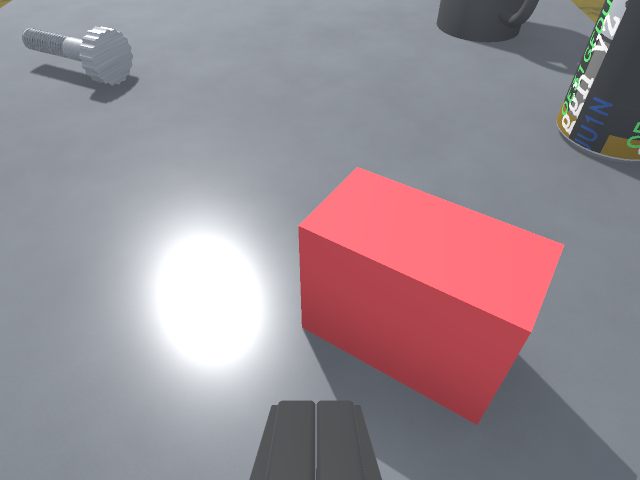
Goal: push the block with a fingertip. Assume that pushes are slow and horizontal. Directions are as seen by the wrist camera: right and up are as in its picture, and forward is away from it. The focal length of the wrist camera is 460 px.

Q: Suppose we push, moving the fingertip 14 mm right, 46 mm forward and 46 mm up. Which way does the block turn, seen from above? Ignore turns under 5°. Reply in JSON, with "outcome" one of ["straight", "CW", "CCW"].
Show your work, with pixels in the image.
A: The push goes from (315, 420) to (354, 247).
In the image, it goes mostly up.
The center of mass is at (415, 291). Projected to the push's height, it's at (419, 273).
The push's line passes left of the center of mass.
Pushing up, left of the center of mass, turns it clockwise.
Answer: {"outcome": "CW"}

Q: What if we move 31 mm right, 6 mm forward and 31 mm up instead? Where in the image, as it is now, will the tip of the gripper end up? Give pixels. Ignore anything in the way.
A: (426, 299)

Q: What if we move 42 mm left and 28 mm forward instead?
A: (188, 386)

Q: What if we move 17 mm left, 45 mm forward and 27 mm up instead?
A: (271, 297)

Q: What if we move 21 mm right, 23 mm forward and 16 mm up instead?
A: (381, 342)
